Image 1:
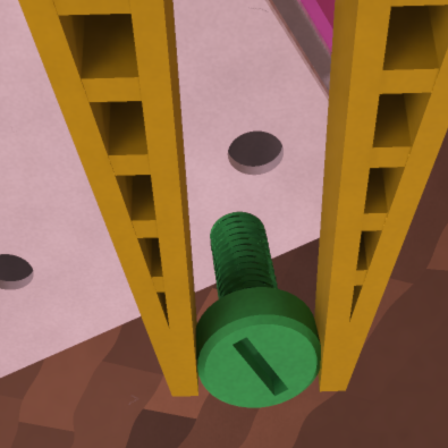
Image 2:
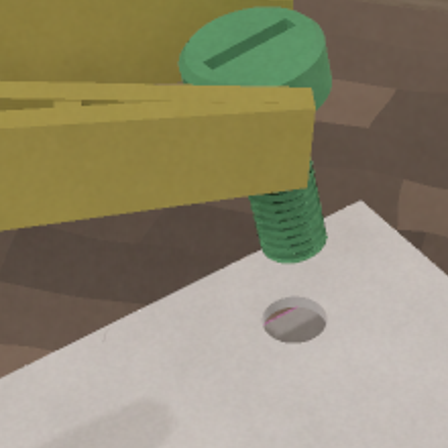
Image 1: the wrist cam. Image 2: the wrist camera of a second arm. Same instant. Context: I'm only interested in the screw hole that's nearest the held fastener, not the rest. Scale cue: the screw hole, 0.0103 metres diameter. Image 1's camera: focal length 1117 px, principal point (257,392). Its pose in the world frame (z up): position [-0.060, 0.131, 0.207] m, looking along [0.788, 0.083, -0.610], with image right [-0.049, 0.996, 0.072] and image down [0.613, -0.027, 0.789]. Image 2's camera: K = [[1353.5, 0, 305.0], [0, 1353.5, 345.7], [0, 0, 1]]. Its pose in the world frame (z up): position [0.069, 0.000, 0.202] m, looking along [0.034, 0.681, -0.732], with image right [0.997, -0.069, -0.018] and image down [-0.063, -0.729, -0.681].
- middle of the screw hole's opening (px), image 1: (255,153)
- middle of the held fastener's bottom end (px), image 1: (237,234)
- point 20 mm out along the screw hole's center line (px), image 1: (263,229)
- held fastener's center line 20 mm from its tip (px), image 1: (250,308)
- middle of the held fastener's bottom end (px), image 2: (294,242)
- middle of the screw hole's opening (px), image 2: (294,319)
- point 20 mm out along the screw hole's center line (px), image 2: (291,225)
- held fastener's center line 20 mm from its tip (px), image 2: (269,131)
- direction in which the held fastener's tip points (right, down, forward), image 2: [0.16, 0.69, 0.70]
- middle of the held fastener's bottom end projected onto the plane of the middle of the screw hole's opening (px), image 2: (297,340)
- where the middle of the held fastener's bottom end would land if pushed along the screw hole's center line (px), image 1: (230,154)
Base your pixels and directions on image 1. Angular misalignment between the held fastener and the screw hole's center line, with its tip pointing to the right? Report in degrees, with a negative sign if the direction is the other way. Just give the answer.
-3
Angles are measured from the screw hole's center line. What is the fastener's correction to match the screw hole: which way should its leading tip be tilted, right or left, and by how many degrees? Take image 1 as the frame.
Right, 3 degrees
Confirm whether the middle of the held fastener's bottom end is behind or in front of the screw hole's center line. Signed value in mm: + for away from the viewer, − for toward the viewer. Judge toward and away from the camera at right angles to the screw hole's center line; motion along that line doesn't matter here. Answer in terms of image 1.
-0.4
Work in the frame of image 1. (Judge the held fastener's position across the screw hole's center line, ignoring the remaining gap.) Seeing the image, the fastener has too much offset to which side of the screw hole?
The left
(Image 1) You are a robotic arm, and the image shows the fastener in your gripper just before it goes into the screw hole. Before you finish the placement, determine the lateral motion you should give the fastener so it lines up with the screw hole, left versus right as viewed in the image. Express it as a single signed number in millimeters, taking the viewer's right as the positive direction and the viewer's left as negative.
+4.6 mm
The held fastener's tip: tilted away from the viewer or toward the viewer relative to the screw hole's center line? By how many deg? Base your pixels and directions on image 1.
8 degrees away
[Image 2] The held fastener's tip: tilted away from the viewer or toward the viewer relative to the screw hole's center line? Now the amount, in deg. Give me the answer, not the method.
2 degrees toward
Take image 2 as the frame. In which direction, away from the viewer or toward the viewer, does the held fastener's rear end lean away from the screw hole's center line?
away
